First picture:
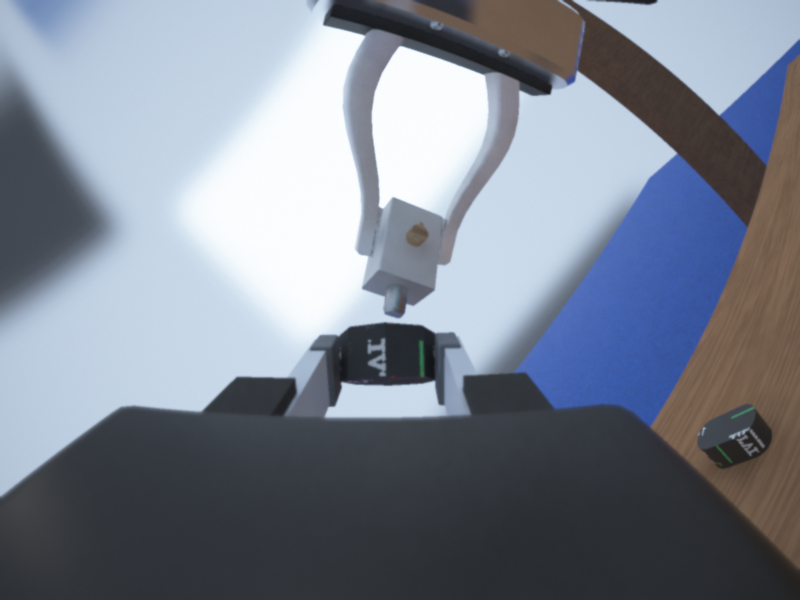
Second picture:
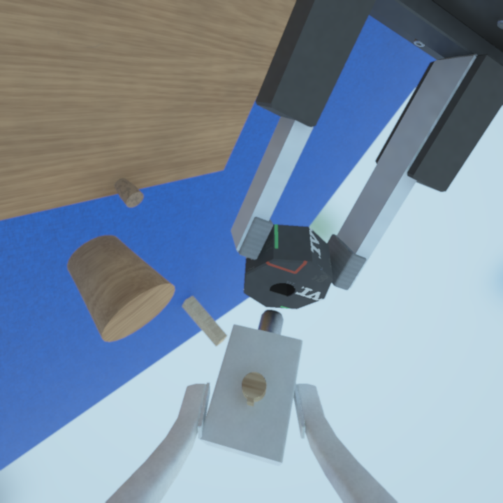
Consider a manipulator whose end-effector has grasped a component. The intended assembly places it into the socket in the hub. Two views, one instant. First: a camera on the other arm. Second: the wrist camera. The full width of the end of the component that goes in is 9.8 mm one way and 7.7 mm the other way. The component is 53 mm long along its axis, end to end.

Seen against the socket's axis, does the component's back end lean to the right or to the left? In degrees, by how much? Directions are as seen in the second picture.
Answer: Left, 11.9°
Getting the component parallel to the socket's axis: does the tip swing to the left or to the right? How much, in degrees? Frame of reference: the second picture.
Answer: Left, 11.9°
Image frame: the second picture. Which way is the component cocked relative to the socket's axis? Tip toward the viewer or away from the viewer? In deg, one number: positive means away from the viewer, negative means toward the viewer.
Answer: -3.9
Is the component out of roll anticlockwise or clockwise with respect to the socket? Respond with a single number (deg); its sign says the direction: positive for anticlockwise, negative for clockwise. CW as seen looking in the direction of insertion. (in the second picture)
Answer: 25.8
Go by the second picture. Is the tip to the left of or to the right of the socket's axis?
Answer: Left
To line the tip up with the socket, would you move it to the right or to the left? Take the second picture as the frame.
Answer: Right
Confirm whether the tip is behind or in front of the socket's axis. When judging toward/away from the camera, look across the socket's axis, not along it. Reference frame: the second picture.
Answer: Behind
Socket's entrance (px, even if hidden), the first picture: [388, 334]
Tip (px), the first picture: [393, 315]
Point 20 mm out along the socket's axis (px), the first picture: [388, 288]
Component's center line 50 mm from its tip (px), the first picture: [407, 222]
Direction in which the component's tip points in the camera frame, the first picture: [-0.13, 0.89, -0.44]
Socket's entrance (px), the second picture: [282, 290]
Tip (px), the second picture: [273, 313]
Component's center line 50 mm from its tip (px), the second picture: [243, 444]
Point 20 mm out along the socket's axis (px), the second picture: [283, 332]
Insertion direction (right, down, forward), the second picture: [0.04, -0.77, 0.64]
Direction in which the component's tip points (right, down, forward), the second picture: [0.24, -0.80, 0.55]
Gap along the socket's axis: 9.7 mm
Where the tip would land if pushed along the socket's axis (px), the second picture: [273, 294]
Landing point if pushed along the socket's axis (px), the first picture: [393, 337]
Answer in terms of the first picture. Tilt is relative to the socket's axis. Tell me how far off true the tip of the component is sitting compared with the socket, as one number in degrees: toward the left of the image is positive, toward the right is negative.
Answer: 8.7°
